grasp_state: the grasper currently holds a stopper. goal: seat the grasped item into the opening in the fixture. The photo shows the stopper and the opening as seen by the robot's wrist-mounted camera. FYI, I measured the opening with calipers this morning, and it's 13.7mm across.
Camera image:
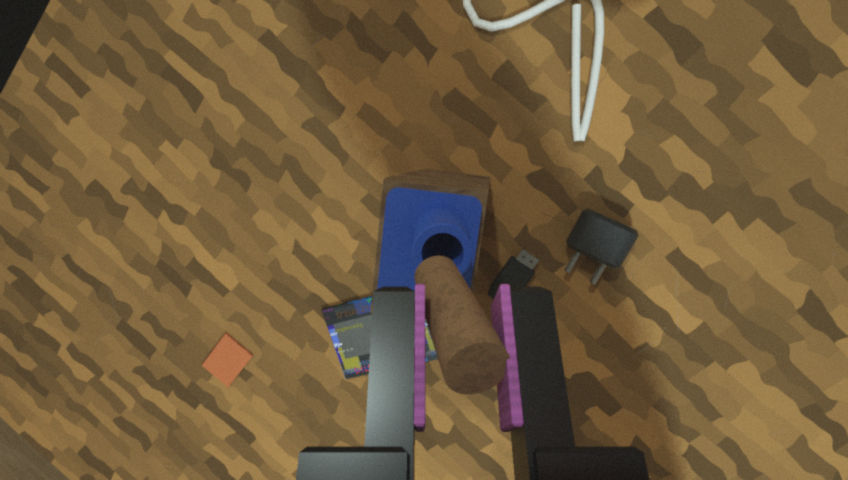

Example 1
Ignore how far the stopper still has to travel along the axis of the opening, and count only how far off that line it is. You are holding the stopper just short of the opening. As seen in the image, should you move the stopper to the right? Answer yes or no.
Yes
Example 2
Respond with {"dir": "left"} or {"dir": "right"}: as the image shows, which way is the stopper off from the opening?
{"dir": "left"}
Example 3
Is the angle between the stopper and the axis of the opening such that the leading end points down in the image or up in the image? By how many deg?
15.8 deg up
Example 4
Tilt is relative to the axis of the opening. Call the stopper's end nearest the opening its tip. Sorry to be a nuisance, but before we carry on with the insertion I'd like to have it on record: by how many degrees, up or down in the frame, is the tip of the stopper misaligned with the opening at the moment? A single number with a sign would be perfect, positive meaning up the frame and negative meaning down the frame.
+15.8°
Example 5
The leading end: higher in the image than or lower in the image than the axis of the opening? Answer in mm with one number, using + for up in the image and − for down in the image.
0.7
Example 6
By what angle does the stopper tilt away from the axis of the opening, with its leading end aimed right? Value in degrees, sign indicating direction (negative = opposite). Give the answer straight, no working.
-12.3
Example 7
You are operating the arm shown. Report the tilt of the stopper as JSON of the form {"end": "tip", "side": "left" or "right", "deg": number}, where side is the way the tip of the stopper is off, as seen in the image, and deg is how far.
{"end": "tip", "side": "left", "deg": 12.3}
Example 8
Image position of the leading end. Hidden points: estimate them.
(435, 274)
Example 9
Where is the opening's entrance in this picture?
(442, 253)
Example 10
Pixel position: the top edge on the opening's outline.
(442, 232)
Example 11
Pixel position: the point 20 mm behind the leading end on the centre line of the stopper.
(456, 322)
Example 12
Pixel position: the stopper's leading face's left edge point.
(414, 277)
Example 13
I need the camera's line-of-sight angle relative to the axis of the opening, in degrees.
14.4
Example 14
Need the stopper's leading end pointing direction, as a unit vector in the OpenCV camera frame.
[-0.21, -0.47, 0.86]
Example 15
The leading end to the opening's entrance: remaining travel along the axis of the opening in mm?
Hard to tell when looking along the axis: about 13 to 28 mm. A look from the side would help.
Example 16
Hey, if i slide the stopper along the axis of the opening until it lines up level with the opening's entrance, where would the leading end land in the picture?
(433, 251)
